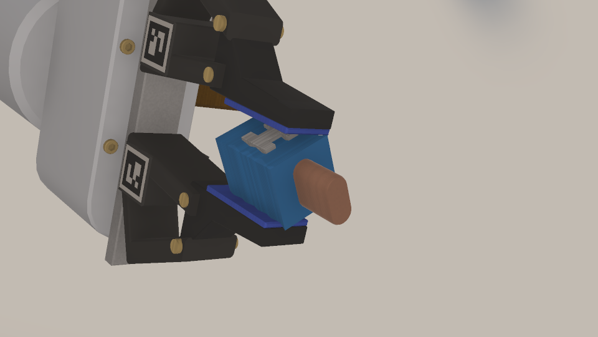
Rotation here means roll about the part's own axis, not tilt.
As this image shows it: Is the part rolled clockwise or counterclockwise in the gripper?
counterclockwise
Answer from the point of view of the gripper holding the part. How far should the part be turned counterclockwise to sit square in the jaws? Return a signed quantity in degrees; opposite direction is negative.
30
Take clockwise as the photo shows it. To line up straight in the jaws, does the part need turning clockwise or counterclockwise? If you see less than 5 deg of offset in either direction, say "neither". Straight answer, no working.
clockwise
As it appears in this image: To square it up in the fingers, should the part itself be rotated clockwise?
yes
